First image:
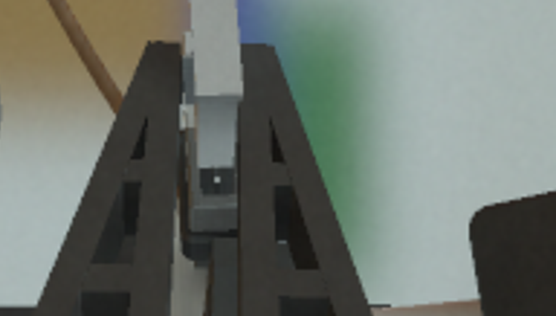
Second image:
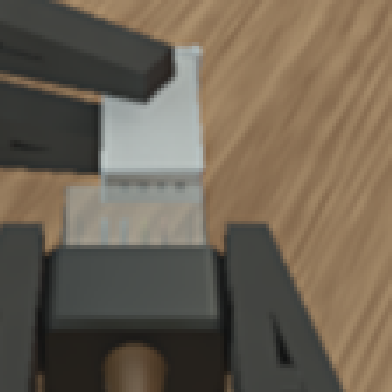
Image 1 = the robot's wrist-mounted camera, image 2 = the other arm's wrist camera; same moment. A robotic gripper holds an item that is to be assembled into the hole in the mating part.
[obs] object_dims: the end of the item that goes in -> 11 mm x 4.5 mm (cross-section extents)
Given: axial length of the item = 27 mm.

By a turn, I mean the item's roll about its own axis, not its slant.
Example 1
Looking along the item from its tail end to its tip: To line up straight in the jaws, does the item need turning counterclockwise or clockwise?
clockwise
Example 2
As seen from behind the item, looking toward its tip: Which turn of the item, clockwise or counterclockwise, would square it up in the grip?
clockwise
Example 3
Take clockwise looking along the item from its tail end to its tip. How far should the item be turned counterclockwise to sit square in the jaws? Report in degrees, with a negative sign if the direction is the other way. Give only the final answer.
-5
